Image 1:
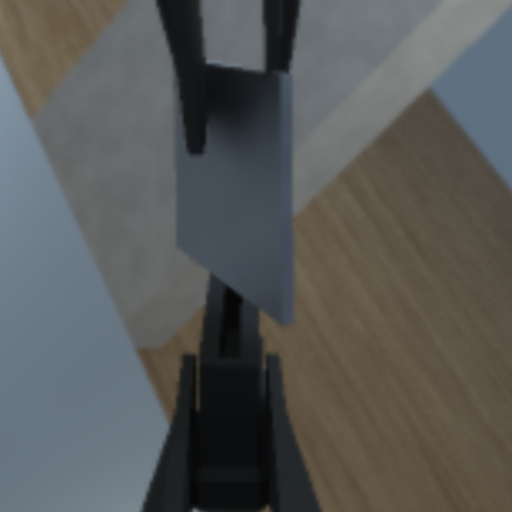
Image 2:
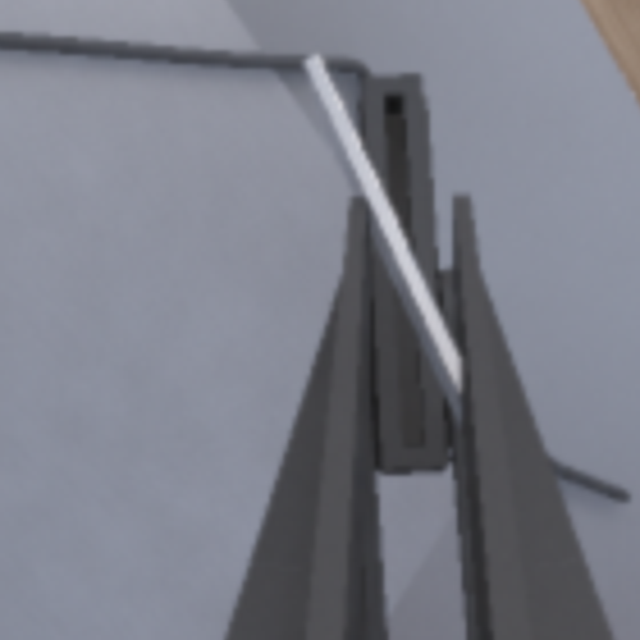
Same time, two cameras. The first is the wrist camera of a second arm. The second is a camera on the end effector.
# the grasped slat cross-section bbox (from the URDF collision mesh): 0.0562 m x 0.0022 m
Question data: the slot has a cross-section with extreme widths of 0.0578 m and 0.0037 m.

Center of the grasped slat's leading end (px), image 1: (227, 281)
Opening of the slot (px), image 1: (232, 301)
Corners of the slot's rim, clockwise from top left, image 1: (226, 258), (242, 259), (240, 357), (218, 357)
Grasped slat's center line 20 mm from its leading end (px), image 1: (225, 178)
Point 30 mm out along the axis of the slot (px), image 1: (232, 150)
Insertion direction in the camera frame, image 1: [0.00, 0.99, 0.16]
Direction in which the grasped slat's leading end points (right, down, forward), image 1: [0.01, 0.99, 0.14]
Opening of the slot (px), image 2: (403, 261)
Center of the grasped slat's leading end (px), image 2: (398, 276)
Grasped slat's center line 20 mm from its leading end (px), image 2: (397, 260)
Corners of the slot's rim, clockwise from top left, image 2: (382, 93), (404, 92), (425, 445), (401, 446)
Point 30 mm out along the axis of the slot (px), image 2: (404, 238)
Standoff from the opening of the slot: 5 mm
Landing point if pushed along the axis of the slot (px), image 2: (398, 279)
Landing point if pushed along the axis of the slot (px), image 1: (227, 305)
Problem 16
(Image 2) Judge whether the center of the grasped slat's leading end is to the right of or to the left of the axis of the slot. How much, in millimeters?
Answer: 1 mm left
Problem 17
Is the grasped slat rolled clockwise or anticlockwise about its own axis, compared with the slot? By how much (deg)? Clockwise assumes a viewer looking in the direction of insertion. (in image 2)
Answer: 22.3° anticlockwise
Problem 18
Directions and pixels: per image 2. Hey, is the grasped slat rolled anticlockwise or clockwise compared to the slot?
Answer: Anticlockwise
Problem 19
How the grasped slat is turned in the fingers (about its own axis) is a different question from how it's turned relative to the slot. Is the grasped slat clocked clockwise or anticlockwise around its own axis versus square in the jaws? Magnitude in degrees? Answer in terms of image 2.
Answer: 24.7° anticlockwise
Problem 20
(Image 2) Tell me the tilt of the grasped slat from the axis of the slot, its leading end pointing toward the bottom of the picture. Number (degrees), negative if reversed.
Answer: 1.1
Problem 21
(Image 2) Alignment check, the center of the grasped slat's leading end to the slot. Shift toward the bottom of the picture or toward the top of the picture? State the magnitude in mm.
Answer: 3 mm up
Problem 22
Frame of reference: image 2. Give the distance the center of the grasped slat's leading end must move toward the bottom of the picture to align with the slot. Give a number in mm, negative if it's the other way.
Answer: -3
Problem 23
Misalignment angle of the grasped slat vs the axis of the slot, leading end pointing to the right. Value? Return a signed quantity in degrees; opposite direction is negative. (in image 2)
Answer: 0.8
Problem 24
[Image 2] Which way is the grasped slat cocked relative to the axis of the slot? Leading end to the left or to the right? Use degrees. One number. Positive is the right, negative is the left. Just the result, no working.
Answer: 0.8
